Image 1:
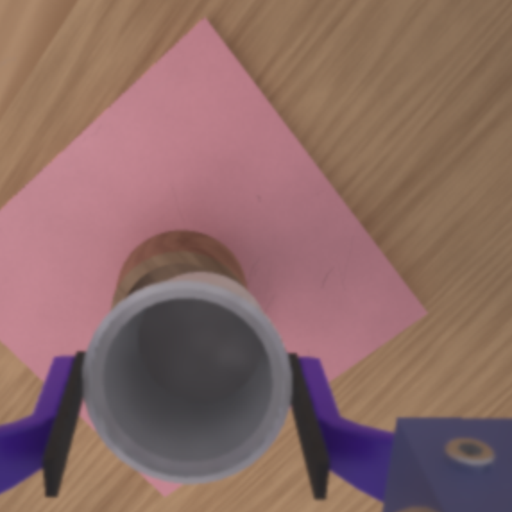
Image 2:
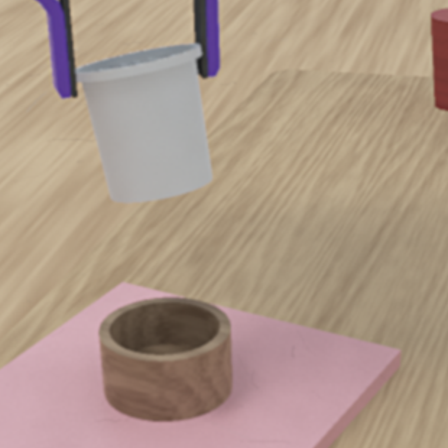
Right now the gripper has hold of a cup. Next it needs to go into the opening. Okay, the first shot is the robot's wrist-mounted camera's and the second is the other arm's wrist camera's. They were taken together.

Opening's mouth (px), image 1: (181, 320)
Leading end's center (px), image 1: (200, 340)
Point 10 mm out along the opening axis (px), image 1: (180, 339)
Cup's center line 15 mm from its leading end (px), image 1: (193, 361)
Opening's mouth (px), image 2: (164, 327)
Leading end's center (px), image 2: (161, 187)
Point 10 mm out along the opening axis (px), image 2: (162, 288)
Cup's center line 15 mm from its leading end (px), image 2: (148, 122)
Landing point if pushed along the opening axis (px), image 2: (168, 307)
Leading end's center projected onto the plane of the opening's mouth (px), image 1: (198, 280)

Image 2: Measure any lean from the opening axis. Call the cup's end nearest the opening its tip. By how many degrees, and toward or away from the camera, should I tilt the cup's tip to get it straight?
10 degrees, away from the camera.

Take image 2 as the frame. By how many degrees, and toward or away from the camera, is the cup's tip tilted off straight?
10 degrees, toward the camera.

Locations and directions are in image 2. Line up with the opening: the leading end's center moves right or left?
Left

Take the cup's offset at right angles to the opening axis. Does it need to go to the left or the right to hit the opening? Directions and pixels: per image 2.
left

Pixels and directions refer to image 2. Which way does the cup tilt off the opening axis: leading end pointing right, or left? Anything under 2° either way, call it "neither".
Right

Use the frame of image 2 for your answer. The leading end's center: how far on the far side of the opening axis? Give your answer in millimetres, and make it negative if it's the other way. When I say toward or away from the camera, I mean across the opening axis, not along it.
9.7

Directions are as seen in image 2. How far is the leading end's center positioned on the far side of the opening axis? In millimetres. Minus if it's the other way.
9.7
